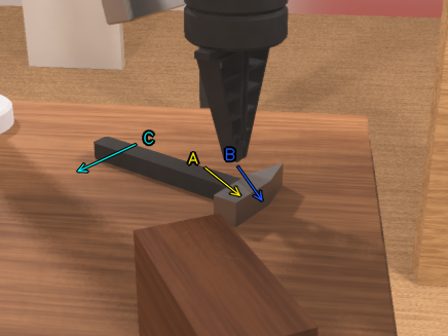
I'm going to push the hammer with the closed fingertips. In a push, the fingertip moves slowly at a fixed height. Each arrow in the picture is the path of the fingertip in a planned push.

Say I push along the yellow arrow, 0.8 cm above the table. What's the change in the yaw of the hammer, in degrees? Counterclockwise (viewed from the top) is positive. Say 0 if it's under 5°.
29
